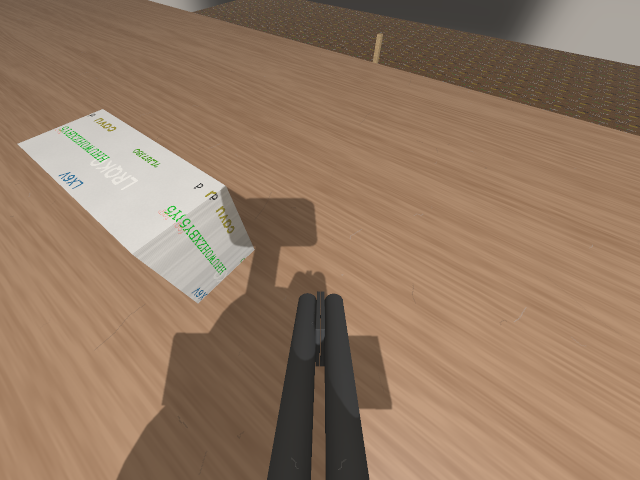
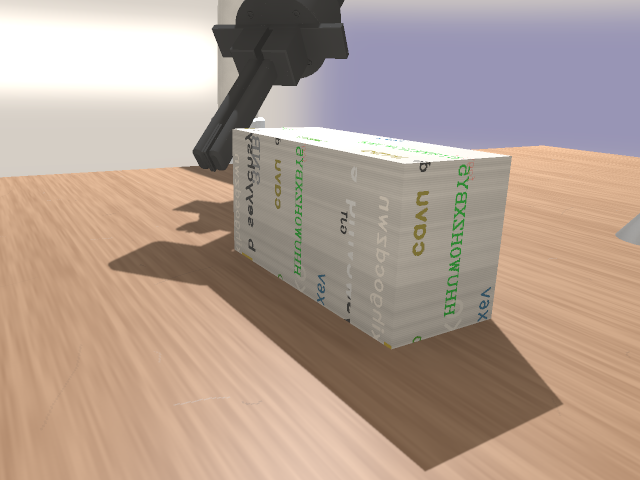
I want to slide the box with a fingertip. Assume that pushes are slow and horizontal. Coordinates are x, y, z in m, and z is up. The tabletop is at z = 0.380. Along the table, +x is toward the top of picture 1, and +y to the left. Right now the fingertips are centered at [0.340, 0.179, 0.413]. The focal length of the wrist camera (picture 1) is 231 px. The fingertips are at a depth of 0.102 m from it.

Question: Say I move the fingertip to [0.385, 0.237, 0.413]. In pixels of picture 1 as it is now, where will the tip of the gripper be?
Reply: [214, 224]

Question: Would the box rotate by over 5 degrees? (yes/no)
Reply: no

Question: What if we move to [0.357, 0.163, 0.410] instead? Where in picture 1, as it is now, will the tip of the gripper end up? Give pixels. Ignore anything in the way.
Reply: [353, 273]

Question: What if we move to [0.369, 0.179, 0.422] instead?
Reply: [320, 240]

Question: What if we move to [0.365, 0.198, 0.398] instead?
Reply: [284, 270]

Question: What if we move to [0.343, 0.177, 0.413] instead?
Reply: [323, 300]
